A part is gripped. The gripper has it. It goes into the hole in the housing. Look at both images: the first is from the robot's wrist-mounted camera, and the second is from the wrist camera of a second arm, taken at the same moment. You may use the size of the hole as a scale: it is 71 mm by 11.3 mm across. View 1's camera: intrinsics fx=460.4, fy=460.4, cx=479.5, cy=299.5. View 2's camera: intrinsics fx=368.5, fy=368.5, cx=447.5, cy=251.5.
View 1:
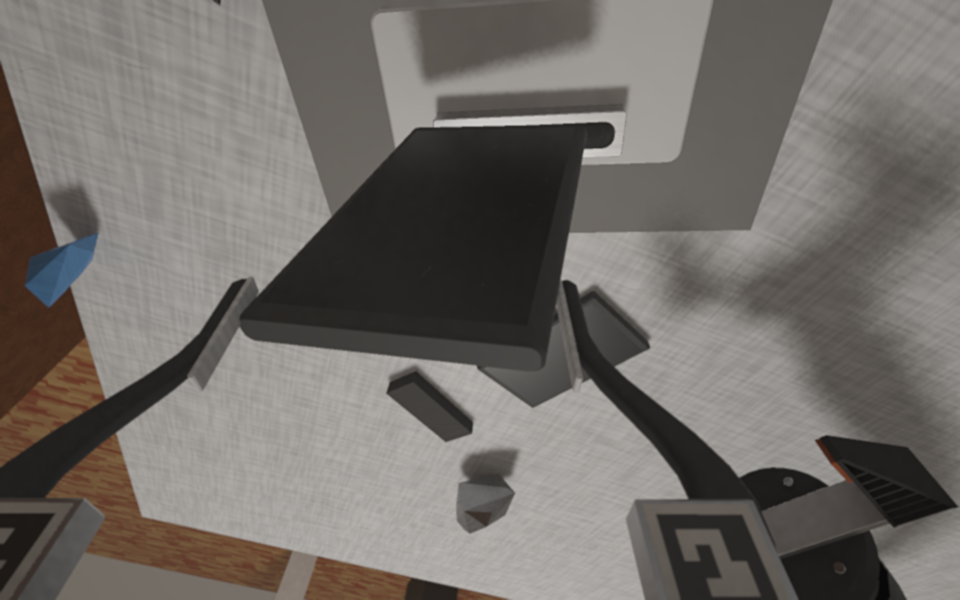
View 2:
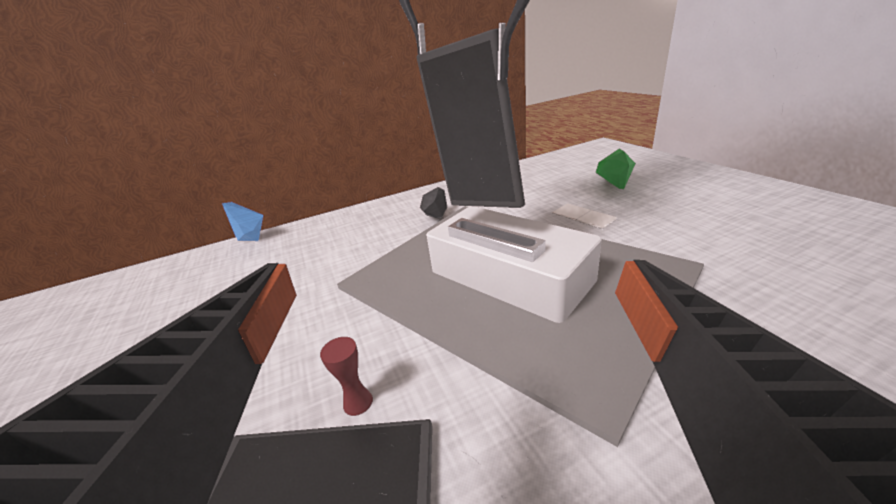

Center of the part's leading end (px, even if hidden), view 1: (495, 135)
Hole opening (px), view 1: (527, 138)
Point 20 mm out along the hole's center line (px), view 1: (527, 158)
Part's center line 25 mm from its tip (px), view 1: (480, 163)
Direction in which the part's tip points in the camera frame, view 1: [0.24, -0.64, 0.73]
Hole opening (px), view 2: (493, 232)
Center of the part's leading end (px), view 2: (485, 205)
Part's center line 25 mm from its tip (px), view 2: (479, 173)
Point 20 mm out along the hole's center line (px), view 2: (492, 208)
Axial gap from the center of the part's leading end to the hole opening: 17.1 mm
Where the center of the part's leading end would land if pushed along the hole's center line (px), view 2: (487, 224)
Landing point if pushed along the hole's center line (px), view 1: (498, 119)
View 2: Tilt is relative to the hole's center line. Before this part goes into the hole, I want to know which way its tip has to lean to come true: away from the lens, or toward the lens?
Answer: Away from the lens
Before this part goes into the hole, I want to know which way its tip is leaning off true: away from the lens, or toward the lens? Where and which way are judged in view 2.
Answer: Toward the lens
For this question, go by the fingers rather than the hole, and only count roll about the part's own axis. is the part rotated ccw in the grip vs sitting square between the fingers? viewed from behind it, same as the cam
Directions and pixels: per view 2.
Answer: yes
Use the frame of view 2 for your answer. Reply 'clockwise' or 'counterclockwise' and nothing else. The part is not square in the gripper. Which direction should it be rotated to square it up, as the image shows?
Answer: clockwise
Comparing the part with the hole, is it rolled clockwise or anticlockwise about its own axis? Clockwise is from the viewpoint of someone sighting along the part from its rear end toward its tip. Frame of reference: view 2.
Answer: Anticlockwise
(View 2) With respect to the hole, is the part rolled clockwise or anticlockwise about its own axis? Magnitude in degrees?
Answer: 2° anticlockwise
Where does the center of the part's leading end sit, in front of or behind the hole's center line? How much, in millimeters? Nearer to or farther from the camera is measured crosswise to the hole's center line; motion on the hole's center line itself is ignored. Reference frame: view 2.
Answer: 13.8 mm behind
